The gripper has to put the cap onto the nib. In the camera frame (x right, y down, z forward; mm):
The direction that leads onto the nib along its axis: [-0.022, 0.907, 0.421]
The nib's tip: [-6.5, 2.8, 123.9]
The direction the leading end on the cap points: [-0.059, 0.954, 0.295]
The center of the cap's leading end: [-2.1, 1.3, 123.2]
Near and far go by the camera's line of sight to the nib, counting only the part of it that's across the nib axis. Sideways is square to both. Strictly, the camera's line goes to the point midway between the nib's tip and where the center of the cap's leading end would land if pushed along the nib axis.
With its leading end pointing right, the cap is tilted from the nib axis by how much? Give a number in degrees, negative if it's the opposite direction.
-2
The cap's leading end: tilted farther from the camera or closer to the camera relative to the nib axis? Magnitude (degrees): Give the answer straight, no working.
8° closer
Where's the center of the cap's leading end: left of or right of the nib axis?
right
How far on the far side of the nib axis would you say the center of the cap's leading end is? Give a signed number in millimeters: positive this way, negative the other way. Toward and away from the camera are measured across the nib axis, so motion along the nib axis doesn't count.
-0.2
